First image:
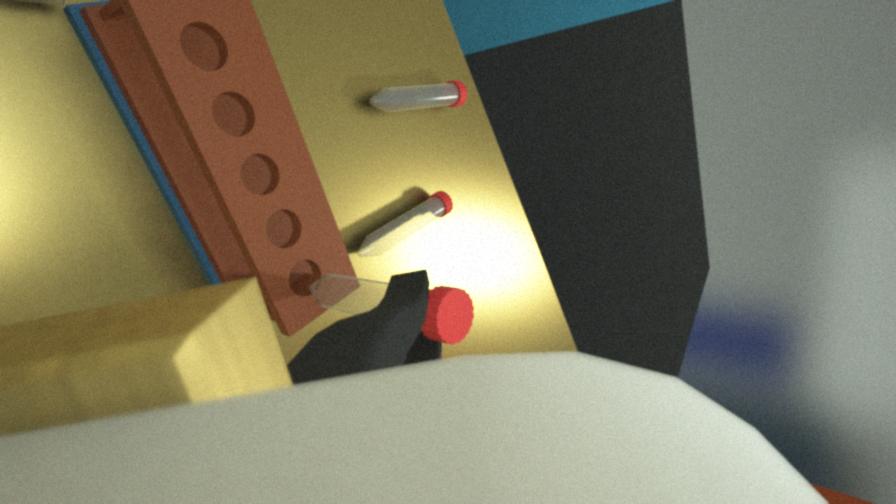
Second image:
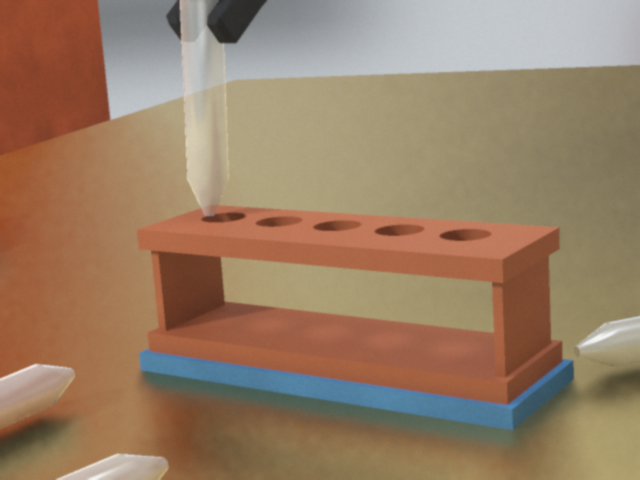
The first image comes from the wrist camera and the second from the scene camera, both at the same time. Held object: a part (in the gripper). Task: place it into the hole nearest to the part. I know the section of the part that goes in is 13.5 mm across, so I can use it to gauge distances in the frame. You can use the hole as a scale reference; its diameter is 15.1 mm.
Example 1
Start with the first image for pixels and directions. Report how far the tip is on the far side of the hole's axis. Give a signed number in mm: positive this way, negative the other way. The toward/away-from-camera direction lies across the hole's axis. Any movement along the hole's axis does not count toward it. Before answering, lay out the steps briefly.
The first image: tip at [313, 287], hole at [305, 277]
The second image: tip at [209, 215], hole at [223, 217]
Let g be the gap along the axis, d the offset away from the first image's camera, and s the offset downward in the first image
s ≈ 3.2 mm
In the first image it looks 3.7 mm out along the axis: 0.56 g + 0.83 d - 0.01 s = 3.7
In the second image it looks 1.2 mm out along the axis: 0.98 g - 0.04 d + 0.2 s = 1.2
Solving: g = 0.7 mm, d = 4.0 mm
So: 4.0
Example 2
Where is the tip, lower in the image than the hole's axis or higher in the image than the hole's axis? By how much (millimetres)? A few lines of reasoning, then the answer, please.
Tip at [313, 287], hole at [305, 277]
Gap along the axis ≈ 0.7 mm
Pushed straight in, it lands at [312, 287]
Its miss has a component of 8.0 px down in the image
Scale that way ≈ 2.47 px/mm
Offset = 8.0 / 2.47 = 3.2 mm
So: Lower, 3.2 mm
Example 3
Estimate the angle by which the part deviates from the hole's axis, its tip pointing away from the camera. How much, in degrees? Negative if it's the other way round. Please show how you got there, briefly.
Tip at [313, 287]
50 mm back along its center line: [393, 303]
If it were straight, that would be at [398, 305]
The difference has a component of 5.1 px towards the camera
At about 2.1 px/mm, that's 5.1 / 2.1 = 2.4 mm
Its back end leans asin(2.4 / 50) = 3° that way, so its tip points away from the camera
So: 3
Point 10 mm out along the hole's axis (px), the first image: [320, 280]
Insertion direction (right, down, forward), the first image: [-0.76, -0.07, 0.64]
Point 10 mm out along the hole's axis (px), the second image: [221, 187]
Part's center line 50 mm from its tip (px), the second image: [203, 63]
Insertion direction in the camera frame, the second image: [0.07, 0.97, 0.23]
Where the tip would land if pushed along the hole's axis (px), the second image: [210, 217]
